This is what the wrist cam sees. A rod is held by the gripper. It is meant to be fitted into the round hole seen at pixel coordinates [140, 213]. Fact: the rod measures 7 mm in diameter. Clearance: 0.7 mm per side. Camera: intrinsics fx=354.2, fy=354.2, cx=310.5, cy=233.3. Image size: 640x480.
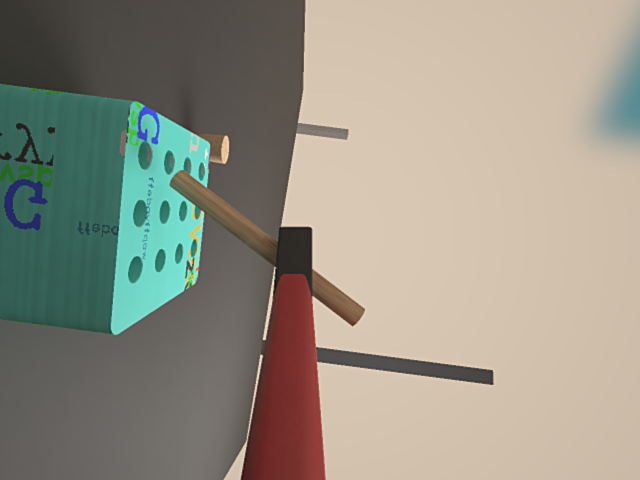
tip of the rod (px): (177, 178)
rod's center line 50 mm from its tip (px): (298, 271)
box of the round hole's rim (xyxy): [133, 199, 147, 226]
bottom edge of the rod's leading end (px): (171, 187)
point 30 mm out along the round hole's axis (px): (237, 225)
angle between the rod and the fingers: 64°
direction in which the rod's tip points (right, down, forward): [-0.79, -0.61, 0.02]
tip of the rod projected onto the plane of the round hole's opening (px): (156, 175)

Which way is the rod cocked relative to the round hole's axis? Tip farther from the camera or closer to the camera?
farther

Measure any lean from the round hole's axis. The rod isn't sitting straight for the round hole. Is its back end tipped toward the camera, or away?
Toward

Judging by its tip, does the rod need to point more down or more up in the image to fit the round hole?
down

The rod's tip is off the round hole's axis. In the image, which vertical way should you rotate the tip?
Down

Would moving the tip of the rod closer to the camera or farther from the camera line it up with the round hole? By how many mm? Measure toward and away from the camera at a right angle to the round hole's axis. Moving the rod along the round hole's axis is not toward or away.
closer, 8.0 mm

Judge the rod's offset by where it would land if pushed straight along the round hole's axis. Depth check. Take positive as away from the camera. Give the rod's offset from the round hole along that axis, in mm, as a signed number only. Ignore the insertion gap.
+8.0
